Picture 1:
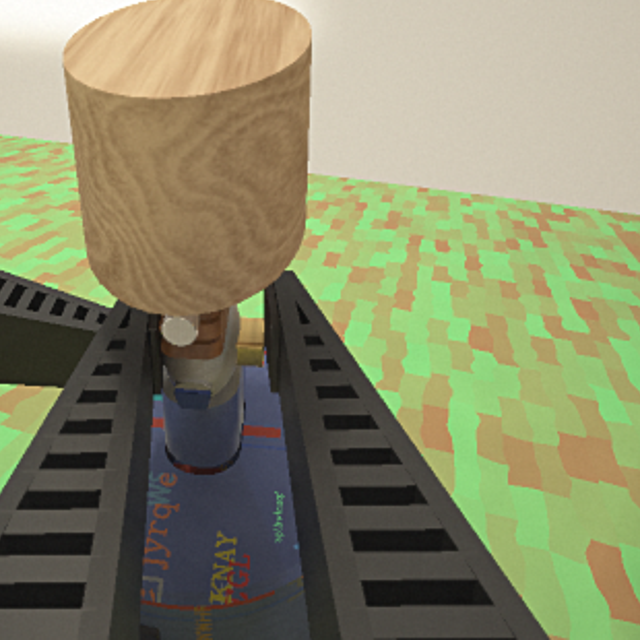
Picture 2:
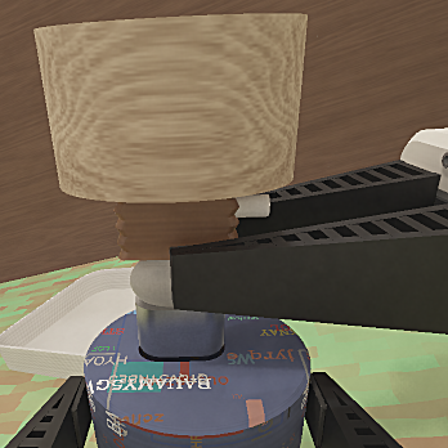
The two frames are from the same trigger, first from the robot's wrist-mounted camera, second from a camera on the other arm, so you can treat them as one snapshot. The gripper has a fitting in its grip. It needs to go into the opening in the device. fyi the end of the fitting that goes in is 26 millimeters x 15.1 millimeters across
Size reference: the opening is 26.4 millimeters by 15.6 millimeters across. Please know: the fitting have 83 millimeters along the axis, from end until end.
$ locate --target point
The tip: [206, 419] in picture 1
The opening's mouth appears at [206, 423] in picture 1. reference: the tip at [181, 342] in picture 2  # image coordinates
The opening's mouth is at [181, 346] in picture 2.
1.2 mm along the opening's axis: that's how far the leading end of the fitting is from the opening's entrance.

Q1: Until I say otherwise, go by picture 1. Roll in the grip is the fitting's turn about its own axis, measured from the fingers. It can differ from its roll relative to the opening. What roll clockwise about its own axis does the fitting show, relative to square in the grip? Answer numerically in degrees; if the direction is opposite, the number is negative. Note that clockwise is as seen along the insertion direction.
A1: 8
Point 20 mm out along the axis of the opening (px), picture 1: [203, 348]
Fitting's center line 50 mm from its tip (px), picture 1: [197, 212]
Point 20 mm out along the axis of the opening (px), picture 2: [179, 288]
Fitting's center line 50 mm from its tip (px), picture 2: [175, 178]
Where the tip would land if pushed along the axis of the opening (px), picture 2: [181, 346]
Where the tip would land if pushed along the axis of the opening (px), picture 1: [206, 423]
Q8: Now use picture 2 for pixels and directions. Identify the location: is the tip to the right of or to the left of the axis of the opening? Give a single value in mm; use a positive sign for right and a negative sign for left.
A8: 0.1
